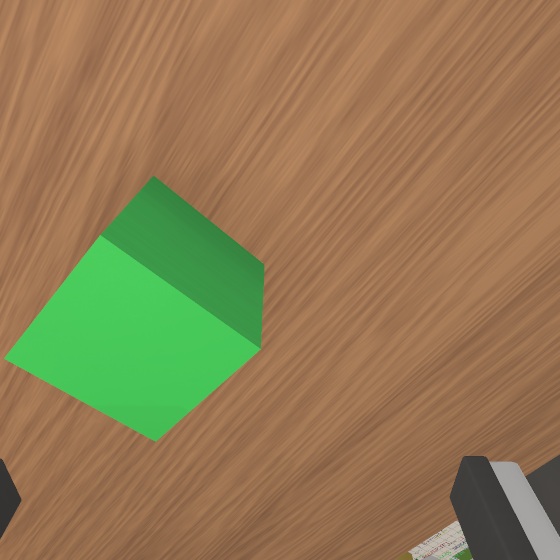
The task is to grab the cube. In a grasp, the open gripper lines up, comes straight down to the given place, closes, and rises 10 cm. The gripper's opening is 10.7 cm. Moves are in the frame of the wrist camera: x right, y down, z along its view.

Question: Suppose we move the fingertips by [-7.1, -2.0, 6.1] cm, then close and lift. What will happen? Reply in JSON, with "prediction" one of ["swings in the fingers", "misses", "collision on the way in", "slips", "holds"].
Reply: {"prediction": "collision on the way in"}
